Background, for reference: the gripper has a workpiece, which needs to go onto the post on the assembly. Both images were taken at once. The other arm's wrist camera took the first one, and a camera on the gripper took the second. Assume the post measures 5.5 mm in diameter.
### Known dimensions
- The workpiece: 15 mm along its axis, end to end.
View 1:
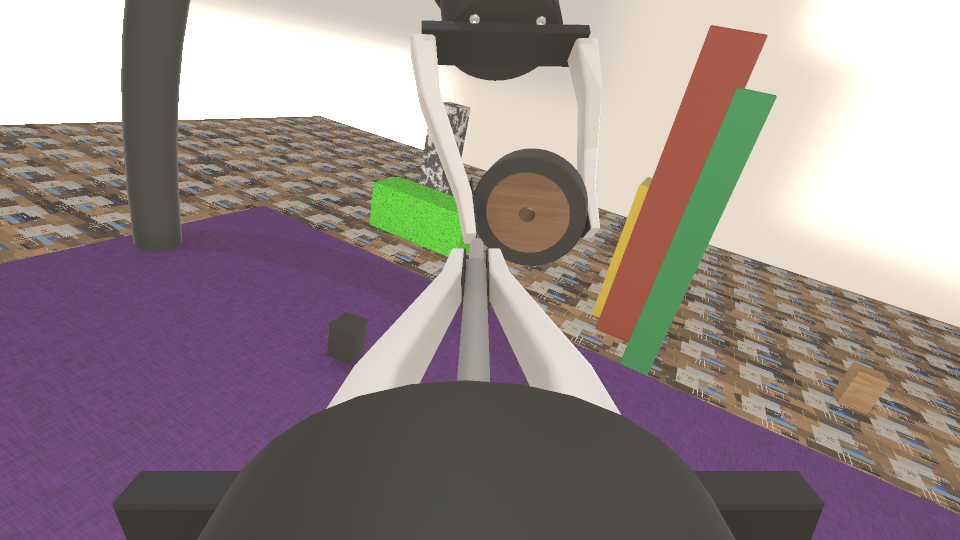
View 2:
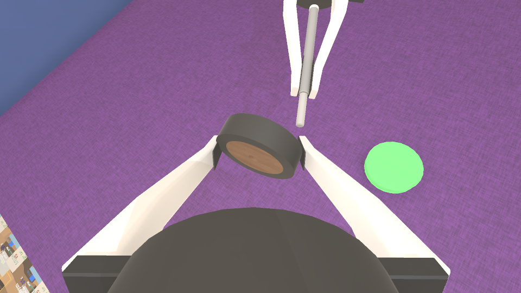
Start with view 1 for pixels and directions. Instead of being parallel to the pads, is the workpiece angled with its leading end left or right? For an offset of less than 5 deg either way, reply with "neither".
Left
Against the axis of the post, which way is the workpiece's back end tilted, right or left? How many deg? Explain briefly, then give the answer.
Leading end at (526, 214)
10 mm back along its center line: (530, 207)
If it were straight, that would be at (524, 208)
The difference has a component of 5.7 px right
At about 2.18 px/mm, that's 5.7 / 2.18 = 2.6 mm
Its back end leans asin(2.6 / 10) = 15° that way, so its leading end points left
Answer: Right, 15 deg
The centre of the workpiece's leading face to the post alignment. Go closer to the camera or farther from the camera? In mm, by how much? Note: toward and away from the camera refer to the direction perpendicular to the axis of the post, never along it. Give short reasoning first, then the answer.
View 1: leading end at (526, 214), post at (476, 243)
View 2: leading end at (263, 138), post at (299, 126)
Let g be the gap along the axis, d the offset away from view 1's camera, and s the offset to the right in view 1
s ≈ 23.2 mm
In view 1 it looks 13.5 mm out along the axis: 0.32 g - 0.93 d + 0.19 s = 13.5
In view 2 it looks 10.0 mm out along the axis: 0.91 g + 0.4 d - 0.11 s = 10.0
Solving: g = 15.7 mm, d = -4.4 mm
Answer: Farther, 4.4 mm
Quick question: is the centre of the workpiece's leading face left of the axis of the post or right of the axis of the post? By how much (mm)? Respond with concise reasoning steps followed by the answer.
Leading end at (526, 214), post at (476, 243)
Gap along the axis ≈ 15.9 mm
Pushed straight on, it lands at (530, 224)
Its miss has a component of 56.5 px right
Scale that way ≈ 2.44 px/mm
Offset = 56.5 / 2.44 = 23.2 mm
Answer: Right, 23.2 mm
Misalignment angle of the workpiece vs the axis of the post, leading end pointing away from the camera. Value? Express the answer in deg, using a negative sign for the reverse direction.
3
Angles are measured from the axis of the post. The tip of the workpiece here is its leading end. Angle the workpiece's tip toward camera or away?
toward
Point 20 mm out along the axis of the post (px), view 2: (296, 153)
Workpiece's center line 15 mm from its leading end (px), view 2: (254, 158)
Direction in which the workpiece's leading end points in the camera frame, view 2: [0.40, -0.83, 0.38]
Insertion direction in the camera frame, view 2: [0.16, -0.93, 0.32]
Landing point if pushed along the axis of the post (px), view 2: (267, 115)
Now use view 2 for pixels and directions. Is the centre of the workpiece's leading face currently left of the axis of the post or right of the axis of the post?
Left
